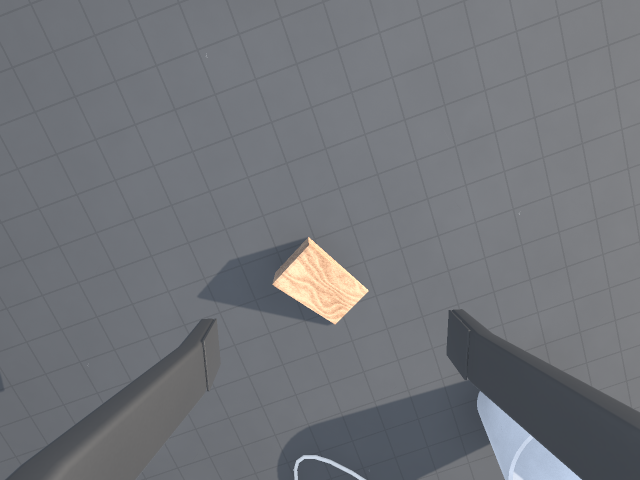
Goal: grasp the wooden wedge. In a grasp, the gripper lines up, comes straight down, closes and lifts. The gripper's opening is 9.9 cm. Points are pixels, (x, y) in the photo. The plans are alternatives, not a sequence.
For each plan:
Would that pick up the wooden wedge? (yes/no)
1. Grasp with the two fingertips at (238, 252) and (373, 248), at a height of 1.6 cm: no
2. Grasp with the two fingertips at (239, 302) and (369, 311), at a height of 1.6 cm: no
